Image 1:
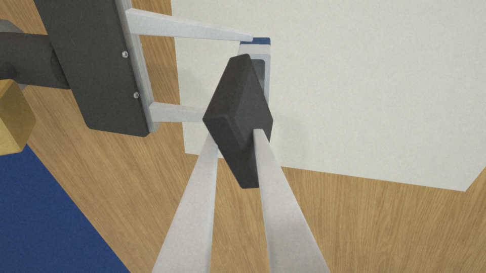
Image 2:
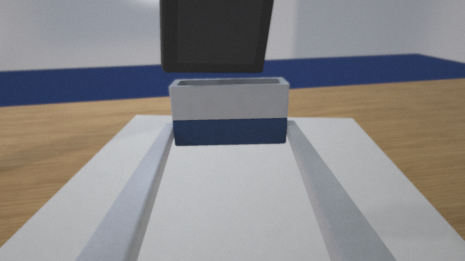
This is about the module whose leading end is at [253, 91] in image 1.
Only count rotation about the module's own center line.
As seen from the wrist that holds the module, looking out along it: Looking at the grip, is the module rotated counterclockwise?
yes
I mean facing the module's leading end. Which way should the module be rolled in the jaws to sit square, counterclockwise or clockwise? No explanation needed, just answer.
counterclockwise
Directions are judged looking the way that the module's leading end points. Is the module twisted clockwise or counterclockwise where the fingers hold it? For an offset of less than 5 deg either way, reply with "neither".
counterclockwise
